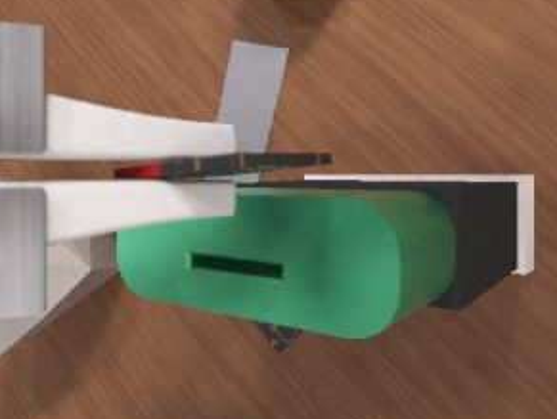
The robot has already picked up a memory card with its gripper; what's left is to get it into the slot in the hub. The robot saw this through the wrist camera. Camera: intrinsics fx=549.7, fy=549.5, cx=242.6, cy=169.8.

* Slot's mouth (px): [231, 266]
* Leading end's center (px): [276, 165]
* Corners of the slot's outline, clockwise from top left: [188, 254], [280, 265], [280, 280], [188, 267]
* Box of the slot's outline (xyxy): [188, 254, 280, 280]
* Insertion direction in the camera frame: [0.60, -0.01, 0.80]
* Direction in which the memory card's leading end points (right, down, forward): [0.56, -0.02, 0.83]
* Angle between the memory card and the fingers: 32°

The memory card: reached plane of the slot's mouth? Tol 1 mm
Yes
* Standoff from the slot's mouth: 1 mm
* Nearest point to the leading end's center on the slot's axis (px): [229, 266]
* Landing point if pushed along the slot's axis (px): [278, 165]
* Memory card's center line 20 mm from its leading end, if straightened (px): [211, 165]

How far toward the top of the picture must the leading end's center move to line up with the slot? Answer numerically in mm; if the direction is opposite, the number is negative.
-19

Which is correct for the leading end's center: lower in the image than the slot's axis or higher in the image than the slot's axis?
Higher

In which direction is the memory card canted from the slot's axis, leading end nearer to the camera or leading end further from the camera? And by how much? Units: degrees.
3° further

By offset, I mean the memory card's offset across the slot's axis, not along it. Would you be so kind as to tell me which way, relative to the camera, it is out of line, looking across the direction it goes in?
Toward the camera

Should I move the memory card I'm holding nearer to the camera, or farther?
I should move it farther.

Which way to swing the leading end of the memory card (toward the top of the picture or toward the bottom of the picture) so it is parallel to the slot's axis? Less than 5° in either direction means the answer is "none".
none

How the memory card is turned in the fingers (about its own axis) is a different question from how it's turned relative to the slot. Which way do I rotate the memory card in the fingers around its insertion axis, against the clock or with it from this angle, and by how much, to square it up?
With the clock, 6°

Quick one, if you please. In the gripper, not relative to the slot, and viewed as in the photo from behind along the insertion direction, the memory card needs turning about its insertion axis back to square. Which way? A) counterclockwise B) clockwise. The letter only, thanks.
B

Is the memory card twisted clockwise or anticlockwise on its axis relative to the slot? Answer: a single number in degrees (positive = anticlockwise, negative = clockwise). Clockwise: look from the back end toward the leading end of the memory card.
5

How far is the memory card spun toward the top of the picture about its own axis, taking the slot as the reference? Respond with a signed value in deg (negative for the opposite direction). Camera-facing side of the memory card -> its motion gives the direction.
5
